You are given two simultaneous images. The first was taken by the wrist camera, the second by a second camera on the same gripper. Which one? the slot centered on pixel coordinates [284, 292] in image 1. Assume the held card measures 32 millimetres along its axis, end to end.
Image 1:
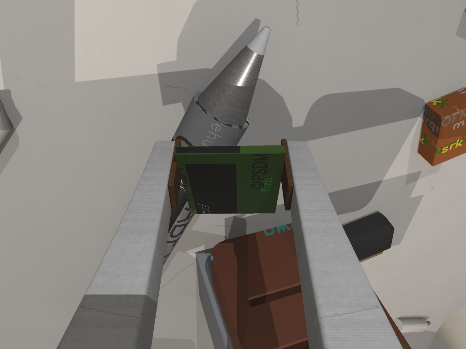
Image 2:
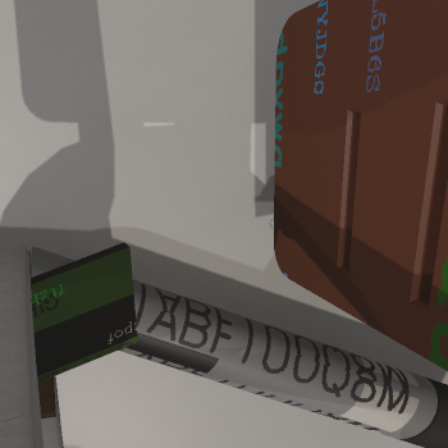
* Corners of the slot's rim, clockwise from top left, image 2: (349, 113), (359, 112), (347, 270), (338, 266)
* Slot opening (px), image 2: (348, 195)
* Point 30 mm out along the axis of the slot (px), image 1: (294, 236)
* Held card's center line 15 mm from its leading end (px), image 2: (64, 322)
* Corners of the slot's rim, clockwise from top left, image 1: (248, 299), (315, 279), (318, 285), (250, 306)
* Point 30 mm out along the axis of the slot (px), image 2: (159, 230)
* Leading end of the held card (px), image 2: (132, 295)
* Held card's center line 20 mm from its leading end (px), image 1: (231, 176)
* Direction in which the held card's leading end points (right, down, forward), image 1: [0.02, 0.49, 0.87]
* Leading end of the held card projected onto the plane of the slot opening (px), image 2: (308, 265)
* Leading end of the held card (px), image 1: (232, 210)
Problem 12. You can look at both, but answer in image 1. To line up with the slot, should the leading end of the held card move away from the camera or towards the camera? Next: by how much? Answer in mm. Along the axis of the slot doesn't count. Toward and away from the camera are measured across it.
3.9 mm towards
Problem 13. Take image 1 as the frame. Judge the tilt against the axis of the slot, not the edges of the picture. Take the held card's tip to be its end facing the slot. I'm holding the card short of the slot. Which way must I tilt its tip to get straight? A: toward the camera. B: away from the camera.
A
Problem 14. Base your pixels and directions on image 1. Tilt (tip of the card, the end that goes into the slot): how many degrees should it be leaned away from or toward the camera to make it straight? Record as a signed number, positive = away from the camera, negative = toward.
-17.1°
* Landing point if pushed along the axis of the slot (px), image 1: (232, 276)
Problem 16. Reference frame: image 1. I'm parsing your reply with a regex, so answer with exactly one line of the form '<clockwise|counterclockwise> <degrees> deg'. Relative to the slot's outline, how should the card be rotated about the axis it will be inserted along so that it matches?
counterclockwise 18.2 deg
